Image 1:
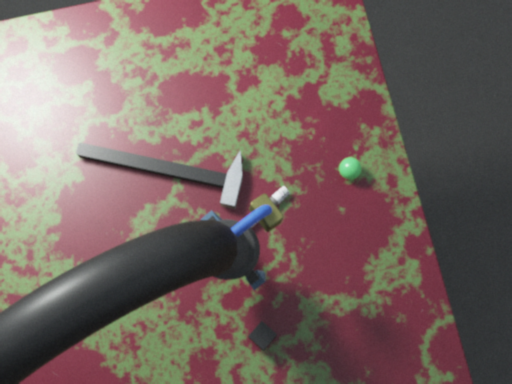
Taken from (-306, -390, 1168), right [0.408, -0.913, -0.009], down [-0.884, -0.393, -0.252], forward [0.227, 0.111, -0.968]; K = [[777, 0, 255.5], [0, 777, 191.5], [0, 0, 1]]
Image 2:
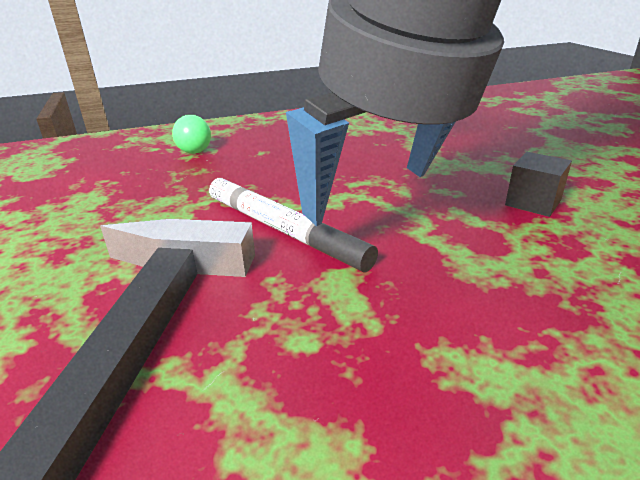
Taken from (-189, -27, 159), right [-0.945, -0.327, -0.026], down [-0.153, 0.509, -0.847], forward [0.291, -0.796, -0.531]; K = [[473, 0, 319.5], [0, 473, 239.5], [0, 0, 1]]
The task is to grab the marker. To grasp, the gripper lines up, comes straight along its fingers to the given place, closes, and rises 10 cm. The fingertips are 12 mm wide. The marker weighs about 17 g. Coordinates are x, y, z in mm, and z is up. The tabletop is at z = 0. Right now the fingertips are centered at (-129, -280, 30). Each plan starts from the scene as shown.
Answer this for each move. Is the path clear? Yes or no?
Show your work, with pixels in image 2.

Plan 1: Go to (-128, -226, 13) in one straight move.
Path of the gripper's tip: (368, 193) to (340, 264)
Height above the table: 30 mm to 13 mm
Nothing is in the way.
Answer: Yes

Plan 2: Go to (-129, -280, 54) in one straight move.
Path of the gripper's tip: (368, 193) to (369, 156)
Height above the table: 30 mm to 54 mm
Nothing is in the way.
Answer: Yes

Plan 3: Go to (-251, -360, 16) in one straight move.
Path of the gripper's tip: (368, 193) to (570, 182)
Height above the table: 30 mm to 16 mm
After 66 mm, a finger hits the cube at (517, 161).
Answer: No

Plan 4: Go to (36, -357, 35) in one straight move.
Path of the gripper's tip: (368, 193) to (198, 123)
Height above the table: 30 mm to 35 mm
Nothing is in the way.
Answer: Yes
